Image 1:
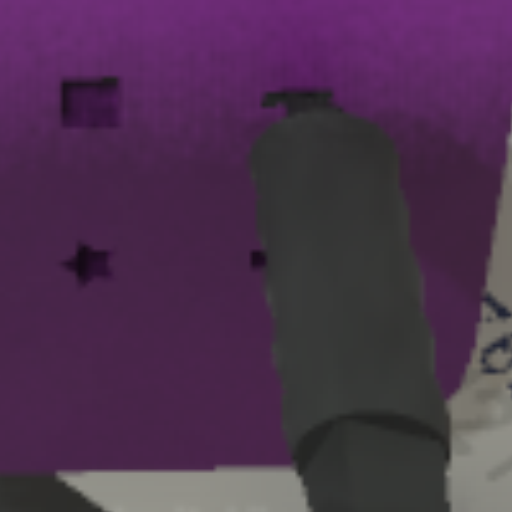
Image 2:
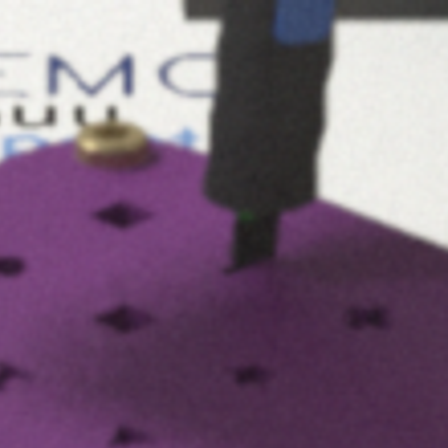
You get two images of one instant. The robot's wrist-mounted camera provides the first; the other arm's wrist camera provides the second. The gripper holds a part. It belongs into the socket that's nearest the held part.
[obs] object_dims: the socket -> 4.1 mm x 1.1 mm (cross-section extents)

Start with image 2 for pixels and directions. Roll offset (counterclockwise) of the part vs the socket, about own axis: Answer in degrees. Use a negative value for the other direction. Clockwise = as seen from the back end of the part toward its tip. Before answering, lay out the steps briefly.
Across its tip, its midline runs from (231, 262) to (274, 255)
Matched to the socket, that would run from (236, 266) to (269, 251)
So it's rolled about 21° clockwise
Final answer: -21

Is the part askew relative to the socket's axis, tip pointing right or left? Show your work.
Tip at (252, 258)
10 mm back along its center line: (266, 130)
If it were straight, that would be at (257, 126)
The difference has a component of 9.0 px right
At about 14.21 px/mm, that's 9.0 / 14.21 = 0.6 mm
Its back end leans asin(0.6 / 10) = 3° that way, so its tip points left
Final answer: left

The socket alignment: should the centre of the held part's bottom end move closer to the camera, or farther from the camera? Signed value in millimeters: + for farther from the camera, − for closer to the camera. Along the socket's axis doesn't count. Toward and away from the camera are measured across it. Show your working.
Image 2: tip at (252, 258), socket at (241, 264)
Image 1: tip at (313, 102), socket at (297, 98)
Let g be the gap along the axis, d the offset away from image 2's camera, and s the offset to the right in image 2
s ≈ 0.8 mm
In image 2 it looks 0.5 mm out along the axis: 0.9 g + 0.43 d = 0.5
In image 1 it looks 0.9 mm across the axis (right is positive): 0.87 d + 0.49 s = 0.9
Solving: g = 0.3 mm, d = 0.6 mm
Final answer: -0.6
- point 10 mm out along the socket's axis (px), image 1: (314, 199)
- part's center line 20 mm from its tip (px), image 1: (352, 342)
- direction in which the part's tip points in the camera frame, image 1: [0.01, -0.76, 0.65]
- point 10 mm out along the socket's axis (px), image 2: (246, 132)
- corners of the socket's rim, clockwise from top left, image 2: (217, 271), (255, 254), (266, 258), (228, 276)
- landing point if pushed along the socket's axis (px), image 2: (252, 261)
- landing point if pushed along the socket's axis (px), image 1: (313, 100)

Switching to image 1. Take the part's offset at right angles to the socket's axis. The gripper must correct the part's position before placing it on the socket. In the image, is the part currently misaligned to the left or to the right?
To the right

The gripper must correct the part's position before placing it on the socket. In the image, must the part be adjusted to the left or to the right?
To the left
